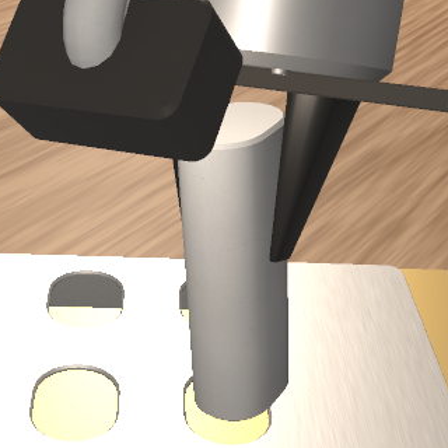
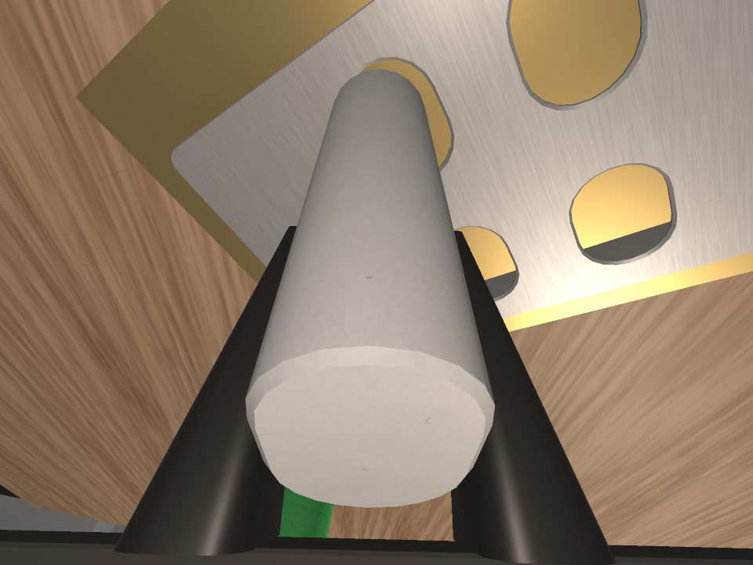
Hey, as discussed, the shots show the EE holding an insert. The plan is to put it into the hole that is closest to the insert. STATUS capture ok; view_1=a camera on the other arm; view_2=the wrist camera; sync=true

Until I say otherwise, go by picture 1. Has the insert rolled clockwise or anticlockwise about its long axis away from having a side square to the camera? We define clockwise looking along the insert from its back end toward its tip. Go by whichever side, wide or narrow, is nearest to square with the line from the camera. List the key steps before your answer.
Across its tip, its midline runs from (210, 381) to (274, 400)
Square to the camera, that would run from (205, 391) to (278, 389)
So it's rolled about 30° clockwise
Answer: Clockwise
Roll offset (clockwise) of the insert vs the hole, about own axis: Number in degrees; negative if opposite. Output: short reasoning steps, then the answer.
Across its tip, its midline runs from (210, 381) to (274, 400)
Matched to the hole, that would run from (205, 392) to (278, 388)
So it's rolled about 33° clockwise
Answer: 33
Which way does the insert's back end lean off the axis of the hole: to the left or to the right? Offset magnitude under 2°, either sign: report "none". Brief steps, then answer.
Tip at (241, 390)
50 mm back along its center line: (237, 265)
If it were straight, that would be at (255, 270)
The difference has a component of 18.7 px to the left
At about 3.11 px/mm, that's 18.7 / 3.11 = 6.0 mm
Its back end leans asin(6.0 / 50) = 7° that way, so its tip points to the right
Answer: Left
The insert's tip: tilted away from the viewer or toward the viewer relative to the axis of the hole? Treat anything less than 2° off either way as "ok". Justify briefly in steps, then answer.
If it were straight, the insert would be seen about 51° from end-on
It's seen about 54° from end-on
Its back end leans 54 - 51 = 3° away from the viewer, so its tip points toward the viewer
Answer: Toward
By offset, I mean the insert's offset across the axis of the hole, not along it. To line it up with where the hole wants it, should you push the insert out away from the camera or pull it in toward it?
Push out
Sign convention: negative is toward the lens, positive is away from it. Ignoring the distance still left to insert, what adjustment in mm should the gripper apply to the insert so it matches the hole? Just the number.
2.2
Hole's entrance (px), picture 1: (226, 404)
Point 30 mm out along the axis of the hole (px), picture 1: (233, 337)
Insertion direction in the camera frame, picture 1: [-0.05, 0.82, 0.57]
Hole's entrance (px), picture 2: (398, 127)
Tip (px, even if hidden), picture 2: (378, 137)
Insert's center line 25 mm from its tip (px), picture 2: (377, 174)
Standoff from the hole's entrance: 9.0 mm
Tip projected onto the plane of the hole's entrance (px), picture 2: (382, 126)
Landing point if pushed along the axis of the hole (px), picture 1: (239, 409)
